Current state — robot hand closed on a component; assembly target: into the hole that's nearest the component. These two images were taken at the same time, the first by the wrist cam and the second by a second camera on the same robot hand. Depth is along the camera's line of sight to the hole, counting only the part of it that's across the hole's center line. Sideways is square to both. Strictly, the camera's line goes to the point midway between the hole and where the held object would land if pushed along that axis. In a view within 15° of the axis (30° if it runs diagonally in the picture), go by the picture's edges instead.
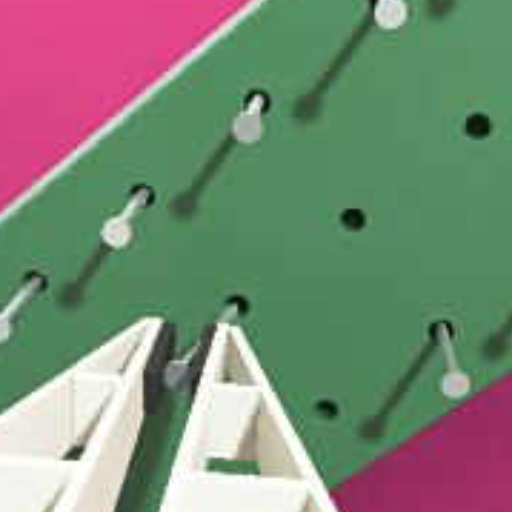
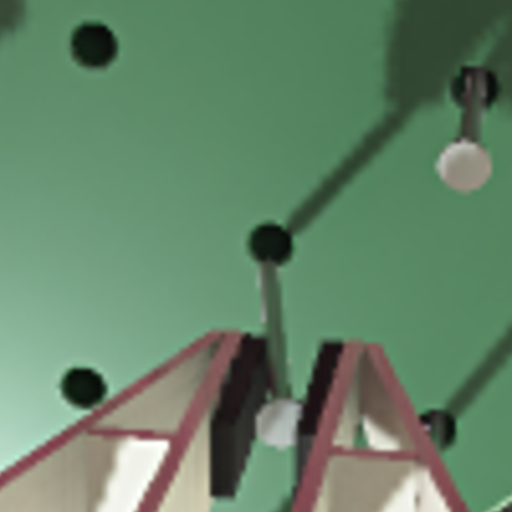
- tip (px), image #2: (267, 258)
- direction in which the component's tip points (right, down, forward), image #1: [0.25, -0.30, 0.92]
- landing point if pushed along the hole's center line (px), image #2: (269, 254)
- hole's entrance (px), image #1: (236, 307)
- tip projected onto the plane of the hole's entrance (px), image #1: (237, 302)
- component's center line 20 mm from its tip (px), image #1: (208, 338)
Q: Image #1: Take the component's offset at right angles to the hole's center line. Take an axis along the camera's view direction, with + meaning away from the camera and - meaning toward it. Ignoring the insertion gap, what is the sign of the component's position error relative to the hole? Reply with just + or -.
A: -
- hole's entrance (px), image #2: (271, 244)
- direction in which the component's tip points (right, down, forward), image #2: [-0.10, -0.41, 0.90]
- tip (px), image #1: (236, 304)
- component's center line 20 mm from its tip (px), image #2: (274, 336)
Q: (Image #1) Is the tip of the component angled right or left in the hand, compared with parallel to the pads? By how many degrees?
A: 10° right
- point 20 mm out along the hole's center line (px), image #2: (243, 316)
